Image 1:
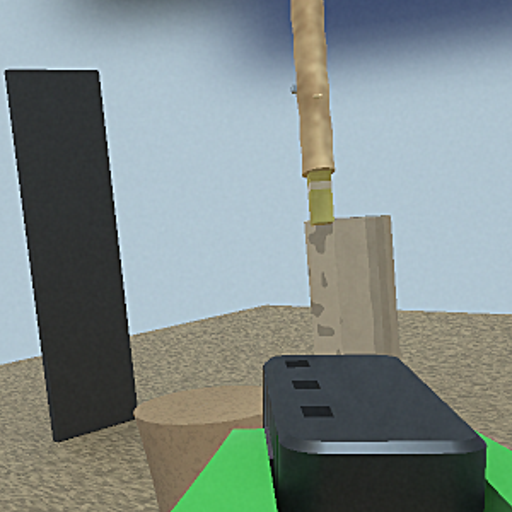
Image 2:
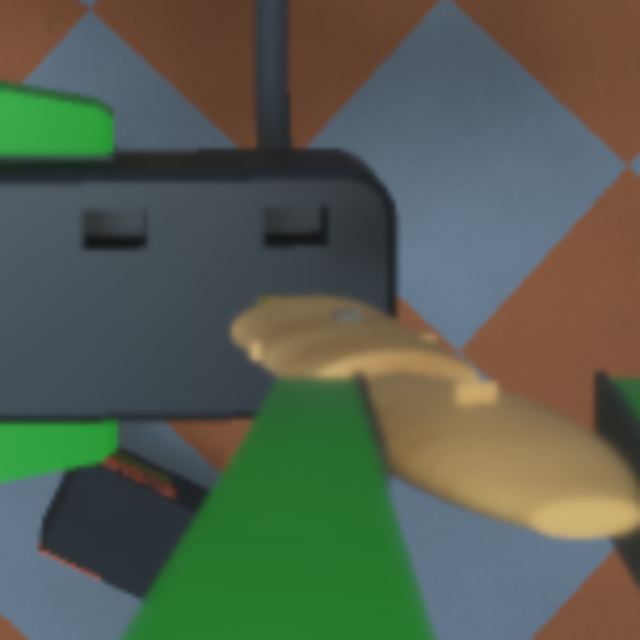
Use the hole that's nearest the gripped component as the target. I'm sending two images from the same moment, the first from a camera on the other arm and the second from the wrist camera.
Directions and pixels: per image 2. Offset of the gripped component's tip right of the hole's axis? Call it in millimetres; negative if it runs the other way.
-2.7
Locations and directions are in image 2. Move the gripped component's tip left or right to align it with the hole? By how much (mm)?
2.7 mm right
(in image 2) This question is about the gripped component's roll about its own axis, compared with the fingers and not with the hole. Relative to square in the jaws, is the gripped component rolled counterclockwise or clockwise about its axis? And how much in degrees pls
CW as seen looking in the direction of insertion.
0.4 degrees counterclockwise
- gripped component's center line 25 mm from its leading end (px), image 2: [350, 355]
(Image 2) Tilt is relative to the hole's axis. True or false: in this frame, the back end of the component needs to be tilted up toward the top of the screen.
False
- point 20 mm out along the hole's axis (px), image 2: [314, 261]
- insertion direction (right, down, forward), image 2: [-0.04, -0.12, 0.99]
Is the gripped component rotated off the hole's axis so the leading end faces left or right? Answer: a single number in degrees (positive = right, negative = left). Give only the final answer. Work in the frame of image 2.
-6.2
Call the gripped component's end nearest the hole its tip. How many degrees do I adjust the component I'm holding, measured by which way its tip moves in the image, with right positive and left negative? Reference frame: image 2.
6.2°
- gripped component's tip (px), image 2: [291, 315]
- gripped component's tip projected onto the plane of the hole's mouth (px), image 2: [269, 264]
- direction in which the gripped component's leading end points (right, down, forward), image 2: [-0.15, -0.05, 0.99]
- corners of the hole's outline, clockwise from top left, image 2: [262, 206], [327, 206], [327, 246], [262, 247]
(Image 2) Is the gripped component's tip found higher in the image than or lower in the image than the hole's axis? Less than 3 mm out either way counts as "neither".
lower
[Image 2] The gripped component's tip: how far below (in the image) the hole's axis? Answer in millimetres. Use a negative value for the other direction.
4.0
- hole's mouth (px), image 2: [295, 226]
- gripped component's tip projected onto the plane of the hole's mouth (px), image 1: [320, 366]
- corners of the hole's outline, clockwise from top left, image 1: [284, 360], [307, 360], [310, 367], [287, 367]
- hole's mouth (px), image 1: [297, 363]
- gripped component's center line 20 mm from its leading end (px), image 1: [314, 110]
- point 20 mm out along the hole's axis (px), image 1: [298, 255]
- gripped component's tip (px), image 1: [322, 223]
